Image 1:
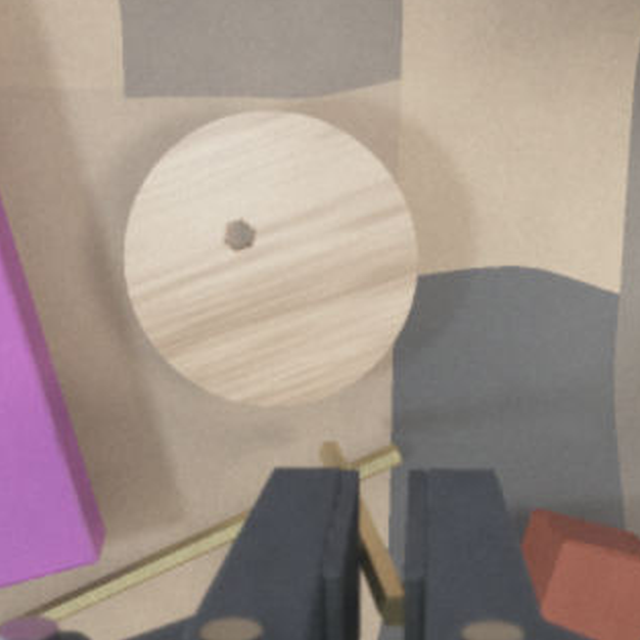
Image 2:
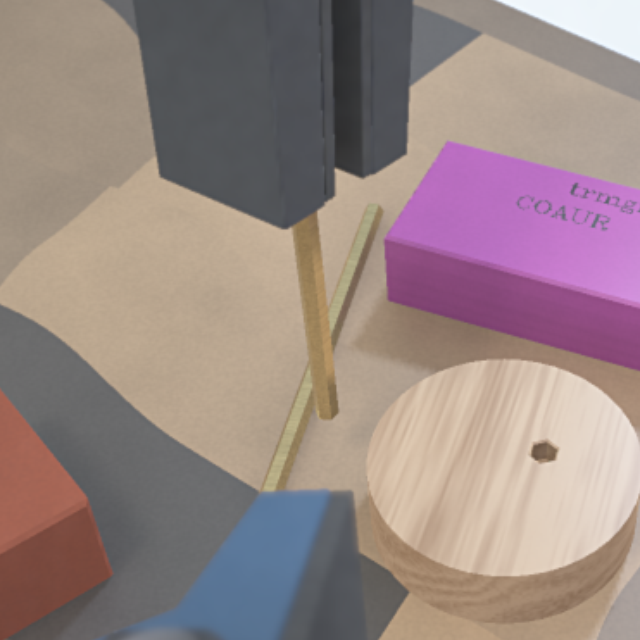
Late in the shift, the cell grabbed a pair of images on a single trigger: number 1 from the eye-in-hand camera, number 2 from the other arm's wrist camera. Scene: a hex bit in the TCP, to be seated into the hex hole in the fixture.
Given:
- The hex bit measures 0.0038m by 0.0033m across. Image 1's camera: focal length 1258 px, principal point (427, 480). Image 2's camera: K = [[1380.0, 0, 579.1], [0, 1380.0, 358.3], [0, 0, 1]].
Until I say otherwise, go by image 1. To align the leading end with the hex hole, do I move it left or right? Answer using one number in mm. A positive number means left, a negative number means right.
+12.7
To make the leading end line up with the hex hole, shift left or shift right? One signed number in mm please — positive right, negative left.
-12.7
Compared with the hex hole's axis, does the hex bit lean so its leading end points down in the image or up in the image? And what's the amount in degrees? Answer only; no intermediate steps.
0.0°
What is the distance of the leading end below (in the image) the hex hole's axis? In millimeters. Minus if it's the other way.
+33.1
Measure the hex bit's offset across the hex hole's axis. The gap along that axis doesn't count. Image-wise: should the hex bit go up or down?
Up
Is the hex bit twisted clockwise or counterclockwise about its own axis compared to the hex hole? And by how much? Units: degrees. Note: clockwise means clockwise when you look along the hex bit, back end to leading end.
clockwise, 19.0°
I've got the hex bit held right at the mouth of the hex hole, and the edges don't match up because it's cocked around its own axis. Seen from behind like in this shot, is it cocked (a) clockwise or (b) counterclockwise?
a
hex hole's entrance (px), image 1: (239, 235)
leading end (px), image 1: (329, 451)
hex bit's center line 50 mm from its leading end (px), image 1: (369, 546)
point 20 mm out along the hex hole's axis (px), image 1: (243, 244)
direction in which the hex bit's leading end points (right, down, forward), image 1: [-0.17, -0.24, 0.96]
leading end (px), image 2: (327, 412)
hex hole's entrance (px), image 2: (543, 451)
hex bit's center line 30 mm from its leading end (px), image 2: (311, 278)
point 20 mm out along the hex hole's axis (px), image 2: (548, 366)
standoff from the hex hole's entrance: 0.1 mm
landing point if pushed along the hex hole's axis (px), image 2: (327, 413)
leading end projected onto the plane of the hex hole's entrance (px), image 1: (329, 451)
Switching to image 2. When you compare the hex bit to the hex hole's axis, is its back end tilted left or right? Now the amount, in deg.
0.0°
